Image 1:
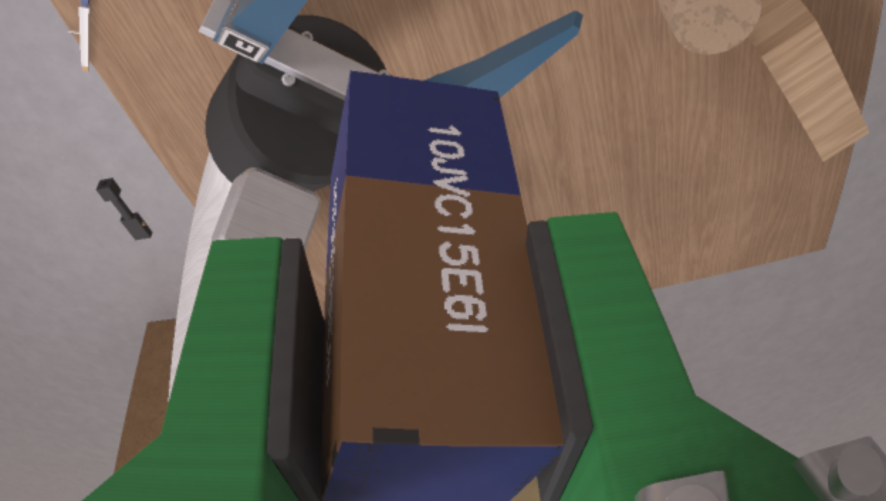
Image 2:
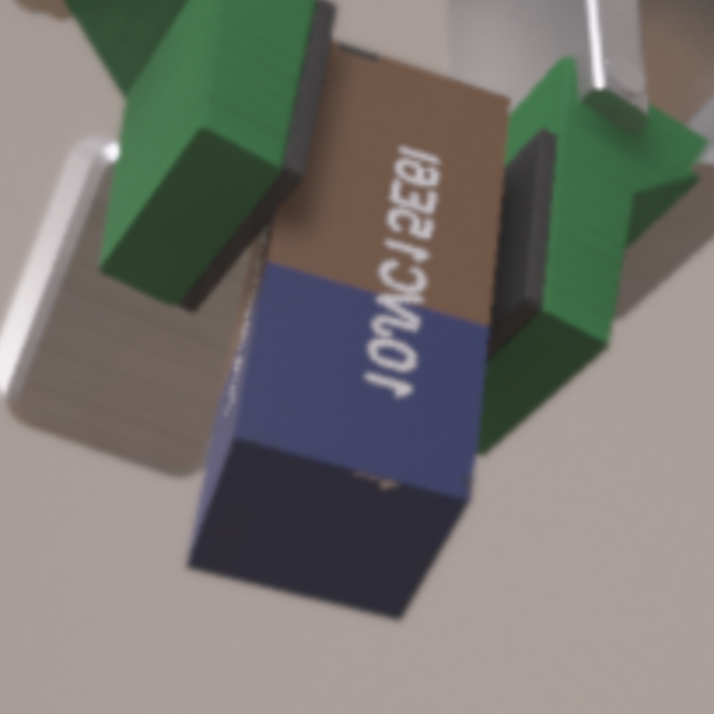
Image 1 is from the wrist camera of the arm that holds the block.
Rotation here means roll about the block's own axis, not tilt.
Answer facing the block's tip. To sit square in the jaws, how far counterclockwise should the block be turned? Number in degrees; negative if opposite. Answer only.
-14.6
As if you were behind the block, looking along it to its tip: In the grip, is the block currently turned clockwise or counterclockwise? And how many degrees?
Clockwise, 14.6°
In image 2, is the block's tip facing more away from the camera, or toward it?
Toward
